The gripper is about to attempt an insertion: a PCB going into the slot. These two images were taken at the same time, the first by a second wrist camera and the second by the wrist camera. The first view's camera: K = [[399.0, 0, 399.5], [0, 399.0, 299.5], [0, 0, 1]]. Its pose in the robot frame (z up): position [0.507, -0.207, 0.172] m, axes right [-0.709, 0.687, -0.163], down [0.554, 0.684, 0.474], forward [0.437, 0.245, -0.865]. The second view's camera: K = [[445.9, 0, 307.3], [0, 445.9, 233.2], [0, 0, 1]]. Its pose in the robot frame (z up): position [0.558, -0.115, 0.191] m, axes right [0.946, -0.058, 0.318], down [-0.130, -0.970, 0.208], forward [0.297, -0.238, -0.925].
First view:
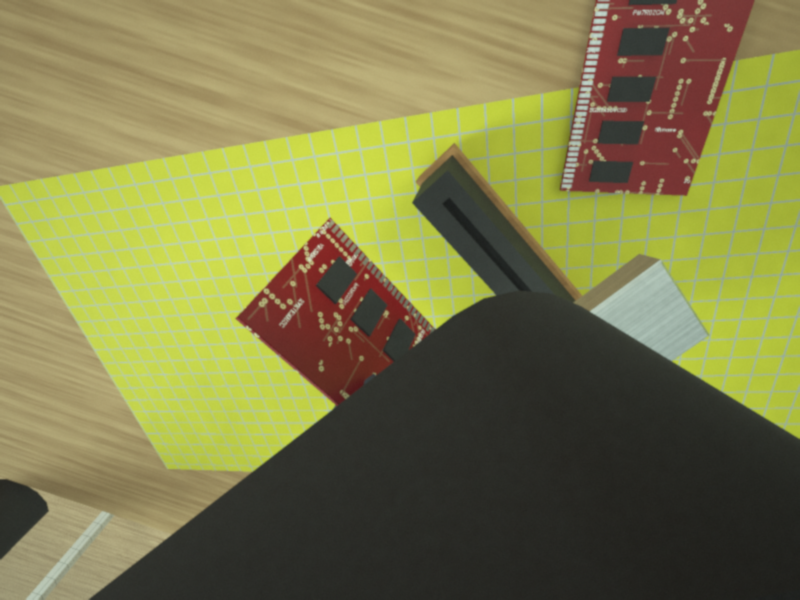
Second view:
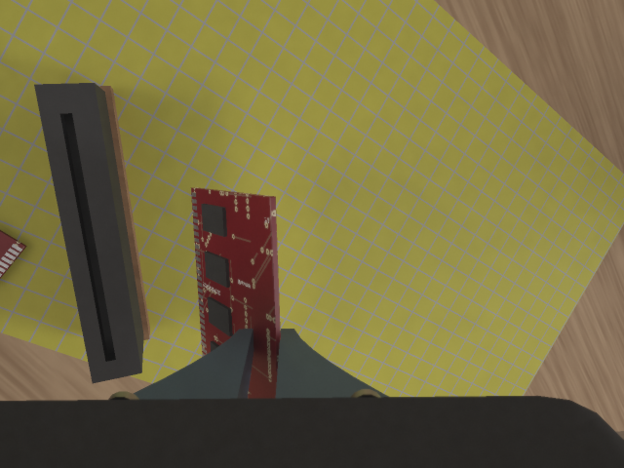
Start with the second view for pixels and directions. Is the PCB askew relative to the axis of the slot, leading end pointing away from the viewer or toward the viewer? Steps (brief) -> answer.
Leading end at (201, 308)
30 mm back along its center line: (245, 338)
If it were straight, that would be at (212, 350)
The difference has a component of 9.4 px toward the viewer
At about 3.56 px/mm, that's 9.4 / 3.56 = 2.6 mm
Its back end leans asin(2.6 / 30) = 5° that way, so its leading end points away from the viewer
So: away
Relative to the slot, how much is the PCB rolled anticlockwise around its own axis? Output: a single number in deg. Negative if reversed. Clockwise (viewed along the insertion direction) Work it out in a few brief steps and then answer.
Across its leading end, its midline runs from (193, 193) to (208, 414)
Matched to the slot, that would run from (186, 193) to (214, 411)
So it's rolled about 4° clockwise
So: -4
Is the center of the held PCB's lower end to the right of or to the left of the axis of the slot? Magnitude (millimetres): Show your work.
Leading end at (201, 308), slot at (90, 245)
Gap along the axis ≈ 10.3 mm
Pushed straight in, it lands at (198, 297)
Its miss has a component of 110.8 px to the right
Scale that way ≈ 3.26 px/mm
Offset = 110.8 / 3.26 = 34.0 mm
So: right, 34.0 mm
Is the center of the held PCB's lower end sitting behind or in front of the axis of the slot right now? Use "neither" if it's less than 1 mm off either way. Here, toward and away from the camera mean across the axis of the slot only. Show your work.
The second view: leading end at (201, 308), slot at (90, 245)
The first view: leading end at (408, 302), slot at (520, 285)
Let g be the gap along the axis, d the offset away from the second view's camera, and s the offset to the right in the second view
s ≈ 34.0 mm
In the second view it looks 3.6 mm out along the axis: 0.26 g + 0.87 d - 0.41 s = 3.6
In the first view it looks -2.2 mm out along the axis: 0.45 g - 0.86 d + 0.23 s = -2.2
Solving: g = 10.4 mm, d = 17.1 mm
So: behind
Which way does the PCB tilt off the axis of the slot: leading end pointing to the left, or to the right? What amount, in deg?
left, 17 deg
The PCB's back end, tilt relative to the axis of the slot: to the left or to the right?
right
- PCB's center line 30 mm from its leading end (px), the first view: (375, 368)
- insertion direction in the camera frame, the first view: [0.16, -0.47, 0.87]
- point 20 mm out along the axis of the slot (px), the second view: (80, 262)
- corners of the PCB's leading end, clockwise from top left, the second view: (190, 193), (195, 192), (210, 413), (206, 415)
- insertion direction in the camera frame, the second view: [-0.32, -0.21, 0.92]
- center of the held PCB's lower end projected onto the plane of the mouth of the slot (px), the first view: (412, 289)
